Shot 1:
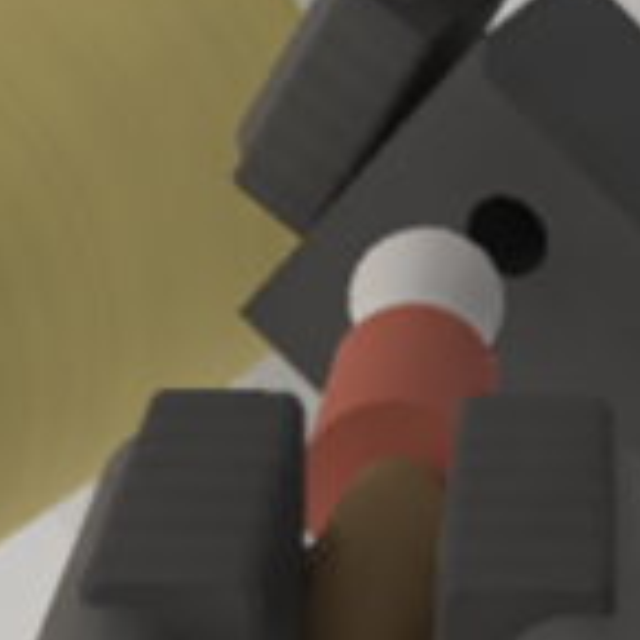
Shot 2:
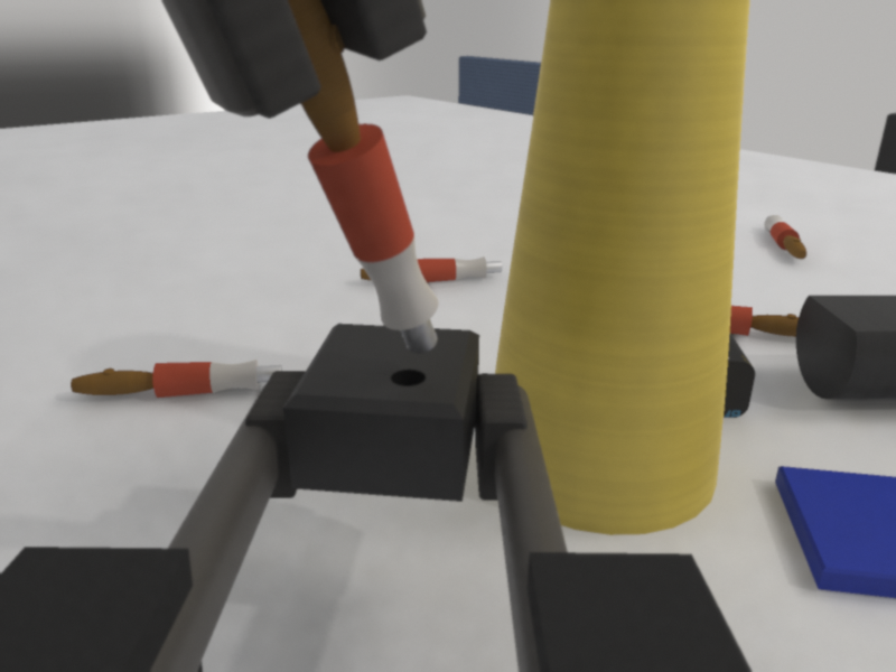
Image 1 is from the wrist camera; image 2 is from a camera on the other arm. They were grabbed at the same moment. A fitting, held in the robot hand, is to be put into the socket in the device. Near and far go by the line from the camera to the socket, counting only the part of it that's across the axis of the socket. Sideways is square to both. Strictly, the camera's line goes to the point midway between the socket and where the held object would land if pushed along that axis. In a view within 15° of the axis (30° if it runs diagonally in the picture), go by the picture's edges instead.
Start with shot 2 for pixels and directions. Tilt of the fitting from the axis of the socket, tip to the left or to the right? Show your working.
Tip at x=422, y=343
30 mm back along its center line: x=355, y=170
If it were straight, that would be at x=419, y=141
The difference has a component of 62.8 px to the left
At about 7.76 px/mm, that's 62.8 / 7.76 = 8.1 mm
Its rear end leans asin(8.1 / 30) = 16° that way, so its tip points to the right
=> right

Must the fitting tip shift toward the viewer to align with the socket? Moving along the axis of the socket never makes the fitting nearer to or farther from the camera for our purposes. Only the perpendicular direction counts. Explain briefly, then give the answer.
Shot 2: tip at x=422, y=343, socket at x=408, y=377
Shot 1: tip at x=433, y=262, socket at x=507, y=236
Let g be the gap along the axis, d the offset away from shot 2's camera, and s the offset to the right in shot 2
s ≈ 2.3 mm
In shot 2 it looks 5.1 mm out along the axis: 0.88 g + 0.48 d - 0.01 s = 5.1
In shot 1 it looks 4.2 mm out along the axis: 0.53 g + 0.83 d + 0.17 s = 4.2
Solving: g = 5.1 mm, d = 1.3 mm
=> yes

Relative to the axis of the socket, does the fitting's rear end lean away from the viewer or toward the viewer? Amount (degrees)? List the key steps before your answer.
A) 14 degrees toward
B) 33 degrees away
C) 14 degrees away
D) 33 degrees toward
If it were straight, the fitting would be seen about 64° from end-on
It's seen about 50° from end-on
Its rear end leans 64 - 50 = 14° toward the viewer, so its tip points away from the viewer
=> A
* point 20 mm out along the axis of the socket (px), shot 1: x=366, y=371
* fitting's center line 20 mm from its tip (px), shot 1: x=413, y=387
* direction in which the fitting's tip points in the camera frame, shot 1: [0.01, -0.32, 0.95]
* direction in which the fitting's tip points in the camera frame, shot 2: [0.26, 0.73, 0.64]
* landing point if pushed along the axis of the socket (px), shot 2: x=422, y=373
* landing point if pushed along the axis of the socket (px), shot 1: x=467, y=230
